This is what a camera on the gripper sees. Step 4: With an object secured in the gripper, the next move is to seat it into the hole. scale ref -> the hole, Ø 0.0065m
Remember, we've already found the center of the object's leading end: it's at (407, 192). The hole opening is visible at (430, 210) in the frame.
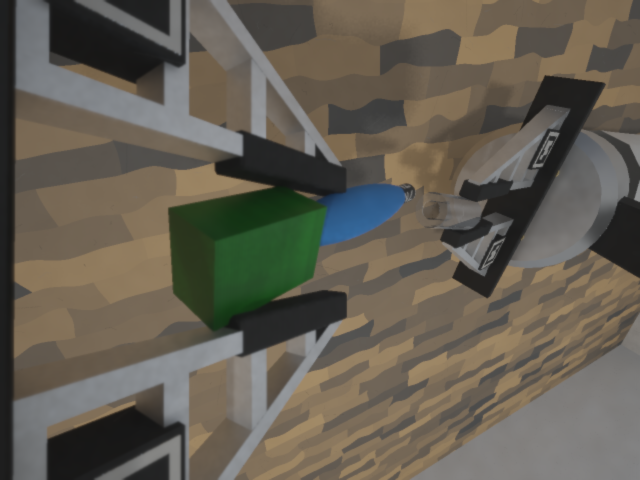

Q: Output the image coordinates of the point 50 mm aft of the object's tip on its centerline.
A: (307, 228)
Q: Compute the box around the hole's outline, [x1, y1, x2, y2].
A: [422, 200, 439, 219]
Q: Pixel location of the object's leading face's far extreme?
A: (398, 191)
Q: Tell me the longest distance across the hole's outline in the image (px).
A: 19 px
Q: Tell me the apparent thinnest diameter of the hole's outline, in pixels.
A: 16 px
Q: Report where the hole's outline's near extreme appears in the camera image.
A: (439, 211)
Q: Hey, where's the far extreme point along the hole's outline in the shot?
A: (422, 208)
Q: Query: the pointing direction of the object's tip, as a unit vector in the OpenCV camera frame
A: [0.63, -0.27, 0.73]
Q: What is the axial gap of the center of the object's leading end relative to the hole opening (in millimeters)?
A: 10.5 mm
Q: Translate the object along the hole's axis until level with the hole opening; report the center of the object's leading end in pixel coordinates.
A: (425, 195)
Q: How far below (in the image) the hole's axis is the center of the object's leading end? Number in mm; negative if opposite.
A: -4.9
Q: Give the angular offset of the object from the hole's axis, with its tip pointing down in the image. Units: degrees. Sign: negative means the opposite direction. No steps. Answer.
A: -13
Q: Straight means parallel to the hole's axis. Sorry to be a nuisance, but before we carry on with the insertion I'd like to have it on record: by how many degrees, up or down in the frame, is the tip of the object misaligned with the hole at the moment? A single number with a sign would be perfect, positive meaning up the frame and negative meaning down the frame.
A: +13°
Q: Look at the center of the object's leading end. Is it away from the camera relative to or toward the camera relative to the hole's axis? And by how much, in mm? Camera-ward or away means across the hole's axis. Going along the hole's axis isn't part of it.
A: away, 3.1 mm
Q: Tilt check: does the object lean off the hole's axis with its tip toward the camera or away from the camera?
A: away
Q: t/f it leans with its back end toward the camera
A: true
